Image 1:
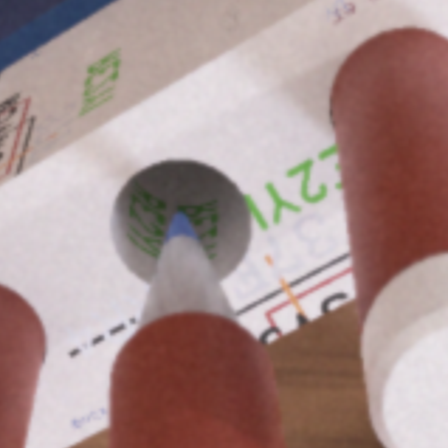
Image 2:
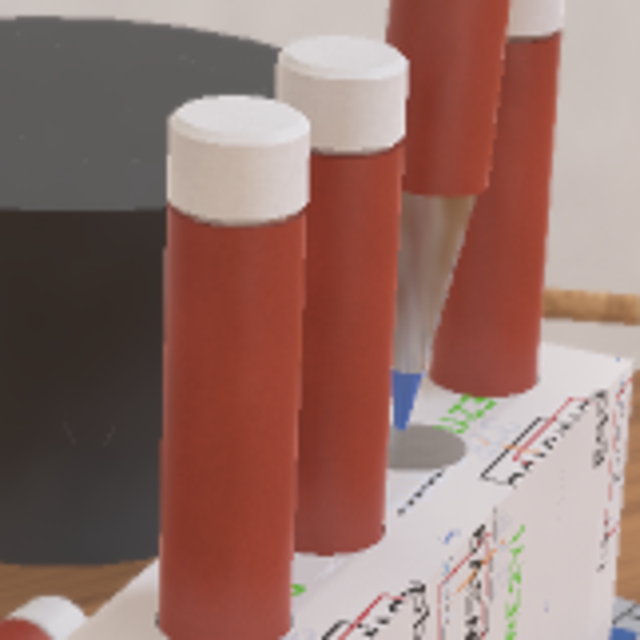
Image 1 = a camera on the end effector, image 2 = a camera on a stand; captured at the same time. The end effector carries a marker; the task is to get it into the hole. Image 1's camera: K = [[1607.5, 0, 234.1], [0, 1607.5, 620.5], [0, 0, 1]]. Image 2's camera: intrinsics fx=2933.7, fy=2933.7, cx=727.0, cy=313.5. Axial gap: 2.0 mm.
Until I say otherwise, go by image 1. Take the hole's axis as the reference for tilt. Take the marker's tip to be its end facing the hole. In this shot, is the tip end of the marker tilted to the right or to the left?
It's tilted to the left.

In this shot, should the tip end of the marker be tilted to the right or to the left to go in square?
It should be tilted to the right.

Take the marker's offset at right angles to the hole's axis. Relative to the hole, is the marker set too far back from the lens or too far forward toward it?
Too far forward toward the lens, 2 mm.

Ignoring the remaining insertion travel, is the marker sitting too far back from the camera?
No.
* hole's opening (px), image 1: [181, 227]
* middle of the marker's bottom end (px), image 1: [179, 219]
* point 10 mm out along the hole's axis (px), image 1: [178, 268]
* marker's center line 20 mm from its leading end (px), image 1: [186, 308]
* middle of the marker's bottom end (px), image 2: [400, 428]
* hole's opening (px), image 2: [408, 446]
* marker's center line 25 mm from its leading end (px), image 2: [421, 250]
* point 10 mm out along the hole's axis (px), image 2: [412, 376]
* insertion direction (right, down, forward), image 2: [-0.09, 0.93, 0.36]
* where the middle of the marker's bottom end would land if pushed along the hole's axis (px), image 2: [399, 441]
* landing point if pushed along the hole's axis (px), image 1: [180, 211]
